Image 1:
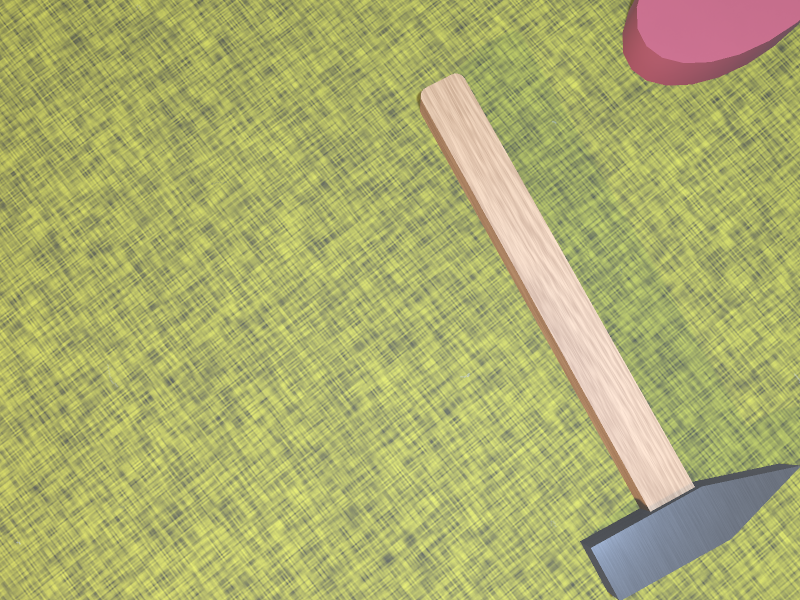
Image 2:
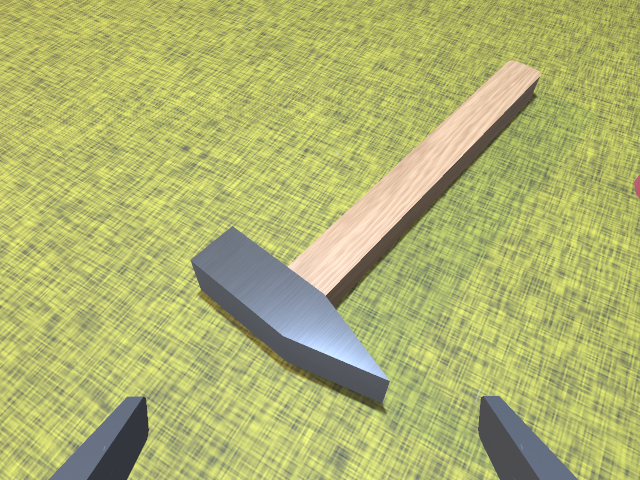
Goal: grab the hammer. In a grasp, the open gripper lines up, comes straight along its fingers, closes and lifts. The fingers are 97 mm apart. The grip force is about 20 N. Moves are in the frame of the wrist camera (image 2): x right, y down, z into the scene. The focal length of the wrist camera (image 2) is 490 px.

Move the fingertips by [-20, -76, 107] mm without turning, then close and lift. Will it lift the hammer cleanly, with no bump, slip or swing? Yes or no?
No

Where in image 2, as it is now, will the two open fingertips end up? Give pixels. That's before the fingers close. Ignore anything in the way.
[181, 190] and [372, 191]

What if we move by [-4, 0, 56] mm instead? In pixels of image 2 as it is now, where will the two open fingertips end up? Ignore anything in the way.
[185, 365] and [423, 364]

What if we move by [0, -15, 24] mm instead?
[172, 345] and [456, 345]

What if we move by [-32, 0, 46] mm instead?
[106, 372] and [358, 371]

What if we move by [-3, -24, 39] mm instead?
[175, 313] and [437, 313]
